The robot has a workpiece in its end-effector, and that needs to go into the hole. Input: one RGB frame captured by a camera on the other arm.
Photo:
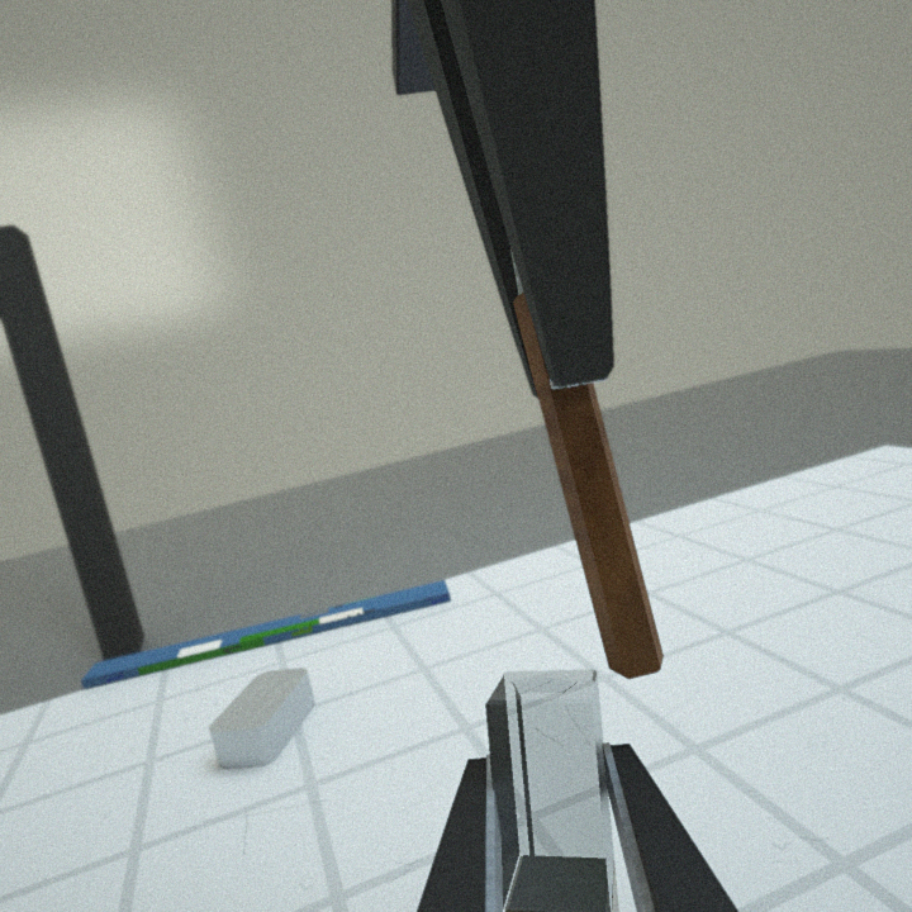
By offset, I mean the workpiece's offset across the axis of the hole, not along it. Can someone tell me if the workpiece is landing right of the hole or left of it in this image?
It's landing right of it.
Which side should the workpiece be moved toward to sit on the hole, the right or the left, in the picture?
left
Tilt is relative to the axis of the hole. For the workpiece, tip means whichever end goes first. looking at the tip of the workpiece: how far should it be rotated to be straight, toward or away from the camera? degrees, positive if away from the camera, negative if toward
-6°
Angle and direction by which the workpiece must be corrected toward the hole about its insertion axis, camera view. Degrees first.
10° clockwise
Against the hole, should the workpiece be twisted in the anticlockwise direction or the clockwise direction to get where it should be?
clockwise
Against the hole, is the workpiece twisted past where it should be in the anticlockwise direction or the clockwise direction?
anticlockwise
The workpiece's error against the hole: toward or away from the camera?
Away
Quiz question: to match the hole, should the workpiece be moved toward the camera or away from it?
Toward it
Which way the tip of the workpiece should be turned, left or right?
It should be turned to the left.
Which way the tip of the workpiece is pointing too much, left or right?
It points too much to the right.
